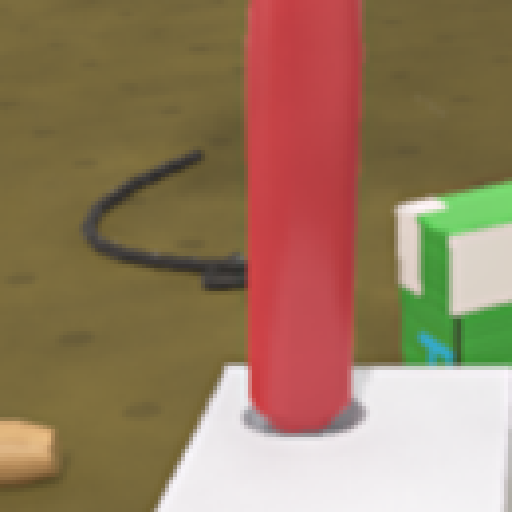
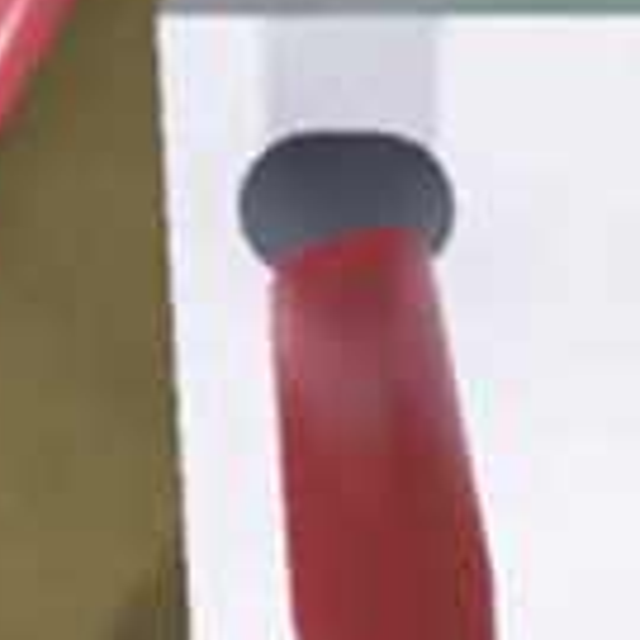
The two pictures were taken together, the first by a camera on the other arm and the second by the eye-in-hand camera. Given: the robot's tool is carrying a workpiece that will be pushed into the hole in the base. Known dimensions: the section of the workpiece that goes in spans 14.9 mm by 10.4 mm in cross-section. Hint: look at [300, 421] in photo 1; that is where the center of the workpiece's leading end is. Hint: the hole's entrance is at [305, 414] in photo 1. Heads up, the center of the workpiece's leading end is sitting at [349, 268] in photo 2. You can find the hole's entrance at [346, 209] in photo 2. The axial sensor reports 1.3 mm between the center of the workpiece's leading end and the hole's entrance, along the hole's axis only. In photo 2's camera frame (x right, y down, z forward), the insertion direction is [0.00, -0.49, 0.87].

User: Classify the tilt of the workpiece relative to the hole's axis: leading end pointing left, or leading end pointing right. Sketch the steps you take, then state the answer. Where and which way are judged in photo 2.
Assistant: Leading end at [349, 268]
50 mm back along its center line: [389, 574]
If it were straight, that would be at [325, 561]
The difference has a component of 65.6 px right
At about 14.09 px/mm, that's 65.6 / 14.09 = 4.7 mm
Its rear end leans asin(4.7 / 50) = 5° that way, so its leading end points left
Final answer: Left
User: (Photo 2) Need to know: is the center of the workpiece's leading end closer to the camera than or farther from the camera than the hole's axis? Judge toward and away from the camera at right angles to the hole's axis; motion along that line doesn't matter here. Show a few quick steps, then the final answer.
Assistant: Photo 2: leading end at [349, 268], hole at [346, 209]
Photo 1: leading end at [300, 421], hole at [305, 414]
Let g be the gap along the axis, d the offset away from photo 2's camera, and s the offset to the right in photo 2
s ≈ 0.6 mm
In photo 2 it looks 5.1 mm out along the axis: 0.4 g + 0.92 d = 5.1
In photo 1 it looks -1.0 mm out along the axis: 0.9 g - 0.41 d - 0.12 s = -1.0
Solving: g = 1.2 mm, d = 5.0 mm
Final answer: Farther
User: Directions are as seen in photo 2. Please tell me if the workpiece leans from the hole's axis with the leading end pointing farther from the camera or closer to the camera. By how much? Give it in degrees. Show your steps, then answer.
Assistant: If it were straight, the workpiece would be seen about 24° from end-on
It's seen about 26° from end-on
Its rear end leans 26 - 24 = 2° farther from the camera, so its leading end points closer to the camera
Final answer: 2° closer
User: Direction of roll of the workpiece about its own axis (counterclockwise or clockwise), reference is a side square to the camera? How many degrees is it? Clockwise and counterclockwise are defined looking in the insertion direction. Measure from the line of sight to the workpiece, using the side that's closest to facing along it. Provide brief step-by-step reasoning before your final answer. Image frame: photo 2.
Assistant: Across its leading end, its midline runs from [301, 288] to [396, 249]
Square to the camera, that would run from [297, 275] to [400, 262]
So it's rolled about 16° counterclockwise
Final answer: 16° counterclockwise
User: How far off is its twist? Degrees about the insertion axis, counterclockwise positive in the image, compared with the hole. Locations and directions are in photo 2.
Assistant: +22
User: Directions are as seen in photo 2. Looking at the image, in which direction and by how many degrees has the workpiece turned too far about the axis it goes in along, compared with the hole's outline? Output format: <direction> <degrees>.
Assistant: counterclockwise 22
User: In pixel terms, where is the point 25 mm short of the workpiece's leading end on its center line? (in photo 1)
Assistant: [302, 260]
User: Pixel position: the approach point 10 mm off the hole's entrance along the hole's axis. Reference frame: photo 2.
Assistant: [342, 257]
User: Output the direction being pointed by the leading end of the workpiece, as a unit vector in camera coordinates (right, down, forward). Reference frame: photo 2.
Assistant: [-0.09, -0.51, 0.85]
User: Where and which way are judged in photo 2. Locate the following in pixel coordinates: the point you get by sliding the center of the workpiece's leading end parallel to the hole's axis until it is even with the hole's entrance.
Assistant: [349, 262]
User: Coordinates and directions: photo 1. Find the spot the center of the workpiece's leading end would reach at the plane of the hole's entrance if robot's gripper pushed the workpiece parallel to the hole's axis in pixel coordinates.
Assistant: [300, 429]
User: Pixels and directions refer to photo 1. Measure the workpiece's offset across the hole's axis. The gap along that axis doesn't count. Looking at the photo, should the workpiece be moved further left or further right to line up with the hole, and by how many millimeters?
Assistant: Further right, 0.8 mm
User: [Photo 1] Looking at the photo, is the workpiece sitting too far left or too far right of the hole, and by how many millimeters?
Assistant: Too far left, 0.8 mm
